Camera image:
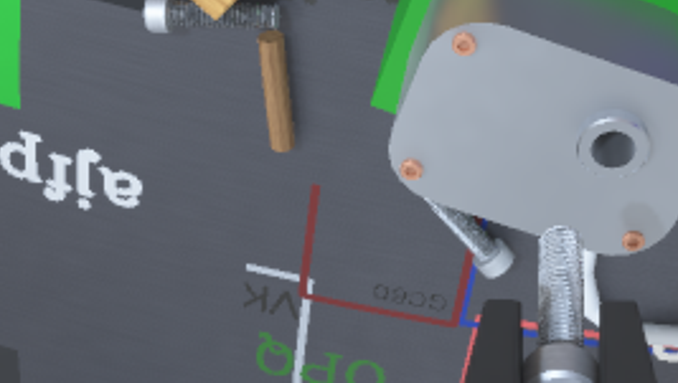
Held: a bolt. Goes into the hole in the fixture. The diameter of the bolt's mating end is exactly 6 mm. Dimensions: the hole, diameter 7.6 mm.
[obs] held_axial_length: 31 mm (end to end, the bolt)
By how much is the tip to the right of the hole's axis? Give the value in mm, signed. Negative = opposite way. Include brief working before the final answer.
Tip at (561, 241), hole at (613, 149)
Gap along the axis ≈ 36.4 mm
Pushed straight in, it lands at (560, 104)
Its miss has a component of 50.6 px to the left
Scale that way ≈ 6.04 px/mm
Offset = 50.6 / 6.04 = 8.4 mm
Answer: -8.4

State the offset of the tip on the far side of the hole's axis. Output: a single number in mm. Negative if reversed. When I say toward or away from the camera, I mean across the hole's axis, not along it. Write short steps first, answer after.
Tip at (561, 241), hole at (613, 149)
Gap along the axis ≈ 36.4 mm
Pushed straight in, it lands at (560, 104)
Its miss has a component of 47.0 px nearer to the camera
Scale that way ≈ 5.01 px/mm
Offset = 47.0 / 5.01 = 9.4 mm
Answer: -9.4

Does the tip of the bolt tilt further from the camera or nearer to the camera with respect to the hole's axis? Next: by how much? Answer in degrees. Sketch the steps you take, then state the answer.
If it were straight, the bolt would be seen about 38° from end-on
It's seen about 39° from end-on
Its back end leans 39 - 38 = 1° further from the camera, so its tip points nearer to the camera
Answer: 1° nearer

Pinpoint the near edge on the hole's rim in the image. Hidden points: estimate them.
(612, 131)

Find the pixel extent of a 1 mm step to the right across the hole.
6.0

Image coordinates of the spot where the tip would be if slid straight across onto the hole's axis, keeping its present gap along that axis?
(623, 289)
